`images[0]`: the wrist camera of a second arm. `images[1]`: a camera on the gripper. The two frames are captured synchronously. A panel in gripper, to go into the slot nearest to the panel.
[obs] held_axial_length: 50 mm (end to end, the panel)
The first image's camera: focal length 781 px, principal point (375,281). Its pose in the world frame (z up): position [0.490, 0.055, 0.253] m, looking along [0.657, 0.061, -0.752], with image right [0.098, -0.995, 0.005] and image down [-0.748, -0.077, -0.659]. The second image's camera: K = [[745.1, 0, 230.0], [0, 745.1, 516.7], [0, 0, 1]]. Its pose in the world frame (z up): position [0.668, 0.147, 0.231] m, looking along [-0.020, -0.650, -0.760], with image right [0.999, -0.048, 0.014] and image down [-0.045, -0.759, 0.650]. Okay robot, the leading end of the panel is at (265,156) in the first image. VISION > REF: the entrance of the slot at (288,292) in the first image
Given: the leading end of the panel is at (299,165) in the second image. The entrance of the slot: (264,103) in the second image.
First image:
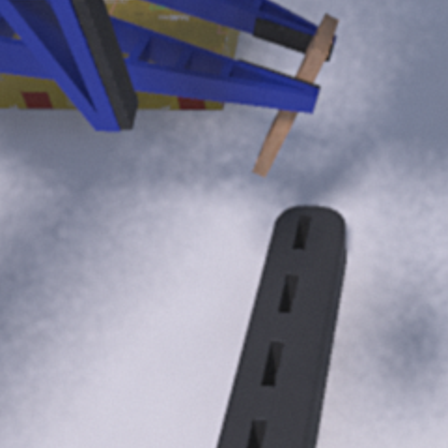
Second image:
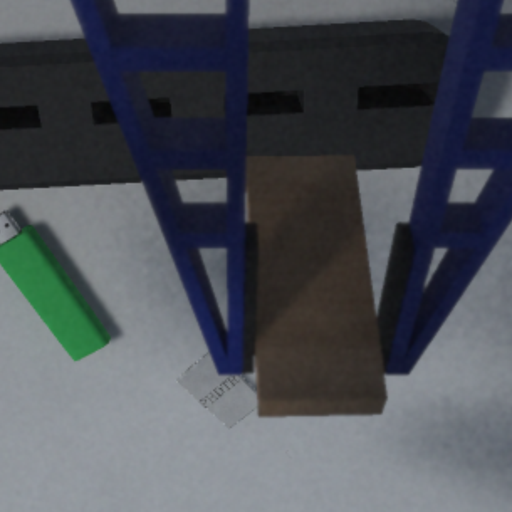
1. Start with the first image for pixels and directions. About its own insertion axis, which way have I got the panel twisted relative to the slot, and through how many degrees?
Clockwise, through 3 degrees.
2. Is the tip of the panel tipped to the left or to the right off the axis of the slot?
left
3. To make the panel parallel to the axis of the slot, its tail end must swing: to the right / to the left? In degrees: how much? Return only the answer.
25 degrees left
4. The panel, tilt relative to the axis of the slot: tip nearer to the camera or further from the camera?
further
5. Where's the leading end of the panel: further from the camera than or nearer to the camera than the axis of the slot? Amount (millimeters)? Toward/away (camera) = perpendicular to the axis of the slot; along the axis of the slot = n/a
4 mm further
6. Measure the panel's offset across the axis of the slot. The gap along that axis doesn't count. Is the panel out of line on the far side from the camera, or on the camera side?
On the far side from the camera, 4 mm.
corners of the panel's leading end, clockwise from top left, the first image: (266,135), (278,141), (265,178), (251,172)
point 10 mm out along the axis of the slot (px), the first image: (286,275)
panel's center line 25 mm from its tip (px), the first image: (293,99)
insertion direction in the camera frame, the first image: [-0.01, 0.66, 0.75]
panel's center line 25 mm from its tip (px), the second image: (309,276)
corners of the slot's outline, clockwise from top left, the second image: (224,95), (304,90), (303,112), (225,117)
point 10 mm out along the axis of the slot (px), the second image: (266,113)
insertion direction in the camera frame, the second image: [-0.01, -0.65, 0.76]
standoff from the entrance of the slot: 63 mm
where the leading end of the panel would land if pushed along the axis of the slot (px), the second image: (277,89)
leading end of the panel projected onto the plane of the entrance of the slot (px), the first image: (282,285)
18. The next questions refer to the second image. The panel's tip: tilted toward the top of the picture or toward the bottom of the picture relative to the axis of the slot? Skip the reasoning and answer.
up
